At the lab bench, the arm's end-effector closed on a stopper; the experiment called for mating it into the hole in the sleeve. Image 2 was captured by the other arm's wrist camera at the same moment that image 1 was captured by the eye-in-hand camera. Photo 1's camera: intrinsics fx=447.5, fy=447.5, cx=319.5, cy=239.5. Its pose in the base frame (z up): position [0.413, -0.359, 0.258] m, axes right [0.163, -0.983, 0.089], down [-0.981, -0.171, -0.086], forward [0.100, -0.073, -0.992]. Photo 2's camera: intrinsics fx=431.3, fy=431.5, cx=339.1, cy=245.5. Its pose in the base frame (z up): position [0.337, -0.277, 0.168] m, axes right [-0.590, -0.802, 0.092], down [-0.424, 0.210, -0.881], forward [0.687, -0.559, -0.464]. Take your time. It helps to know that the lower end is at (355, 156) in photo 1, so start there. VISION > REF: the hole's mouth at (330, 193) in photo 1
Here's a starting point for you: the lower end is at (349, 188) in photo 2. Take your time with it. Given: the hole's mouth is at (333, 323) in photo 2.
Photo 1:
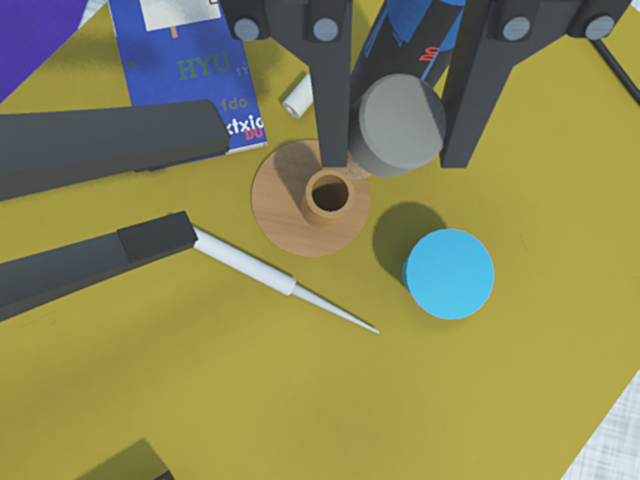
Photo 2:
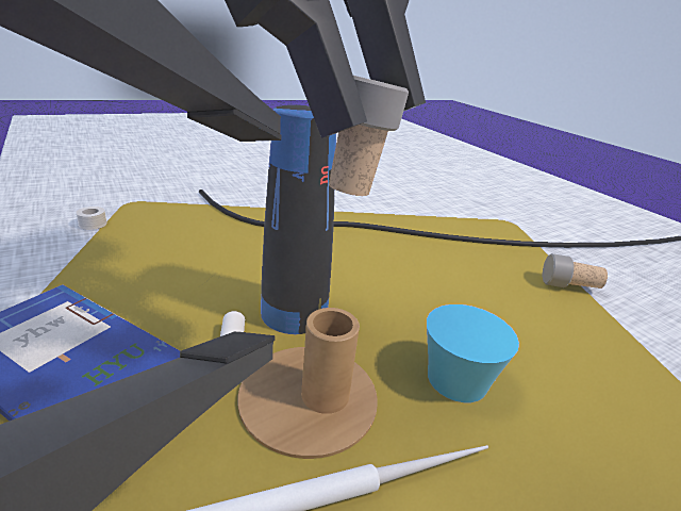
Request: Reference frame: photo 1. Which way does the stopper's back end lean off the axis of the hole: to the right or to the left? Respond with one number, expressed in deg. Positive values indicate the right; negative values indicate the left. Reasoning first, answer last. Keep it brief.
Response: Lower end at (355, 156)
30 mm back along its center line: (390, 130)
If it were straight, that would be at (374, 126)
The difference has a component of 17.1 px to the right
At about 3.59 px/mm, that's 17.1 / 3.59 = 4.8 mm
Its back end leans asin(4.8 / 30) = 9° that way, so its lower end points to the left
Final answer: +9
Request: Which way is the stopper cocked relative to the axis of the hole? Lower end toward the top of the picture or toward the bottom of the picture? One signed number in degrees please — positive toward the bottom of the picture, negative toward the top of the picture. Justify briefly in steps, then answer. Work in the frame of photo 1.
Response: Lower end at (355, 156)
30 mm back along its center line: (390, 130)
If it were straight, that would be at (374, 126)
The difference has a component of 3.6 px toward the bottom of the picture
At about 3.56 px/mm, that's 3.6 / 3.56 = 1.0 mm
Its back end leans asin(1.0 / 30) = 2° that way, so its lower end points toward the top of the picture
Final answer: -2
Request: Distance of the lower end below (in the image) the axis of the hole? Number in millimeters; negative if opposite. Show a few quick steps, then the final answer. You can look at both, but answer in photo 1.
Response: Lower end at (355, 156), hole at (330, 193)
Gap along the axis ≈ 63.6 mm
Pushed straight in, it lands at (333, 192)
Its miss has a component of 1.0 px toward the top of the picture
Scale that way ≈ 2.05 px/mm
Offset = 1.0 / 2.05 = 0.5 mm
Final answer: -0.5
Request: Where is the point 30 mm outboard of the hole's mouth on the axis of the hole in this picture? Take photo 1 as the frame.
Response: (338, 179)
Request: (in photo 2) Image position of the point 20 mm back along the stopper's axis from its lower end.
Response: (361, 137)
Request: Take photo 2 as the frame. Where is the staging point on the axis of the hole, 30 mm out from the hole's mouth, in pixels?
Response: (339, 265)
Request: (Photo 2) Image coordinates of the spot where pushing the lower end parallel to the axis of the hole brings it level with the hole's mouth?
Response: (334, 321)
